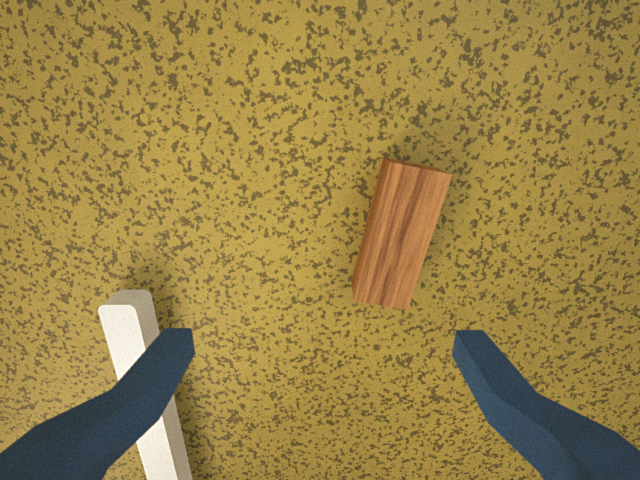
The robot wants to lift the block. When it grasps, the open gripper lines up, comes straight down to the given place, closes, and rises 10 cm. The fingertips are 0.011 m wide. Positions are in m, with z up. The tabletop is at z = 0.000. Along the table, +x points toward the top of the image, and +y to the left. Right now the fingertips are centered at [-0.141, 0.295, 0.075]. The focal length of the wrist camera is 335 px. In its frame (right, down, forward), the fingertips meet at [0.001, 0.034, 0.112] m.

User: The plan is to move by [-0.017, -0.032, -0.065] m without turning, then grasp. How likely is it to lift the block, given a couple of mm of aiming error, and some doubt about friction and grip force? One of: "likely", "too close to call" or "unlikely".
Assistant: likely

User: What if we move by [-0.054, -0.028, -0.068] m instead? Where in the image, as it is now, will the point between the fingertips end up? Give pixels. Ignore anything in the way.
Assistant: [370, 345]

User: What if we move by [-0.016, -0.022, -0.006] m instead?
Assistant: [381, 367]

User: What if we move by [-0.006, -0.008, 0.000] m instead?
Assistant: [347, 357]

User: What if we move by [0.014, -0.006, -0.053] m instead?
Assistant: [335, 245]

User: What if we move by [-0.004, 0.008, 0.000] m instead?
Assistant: [298, 353]

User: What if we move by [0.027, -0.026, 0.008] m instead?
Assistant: [416, 281]
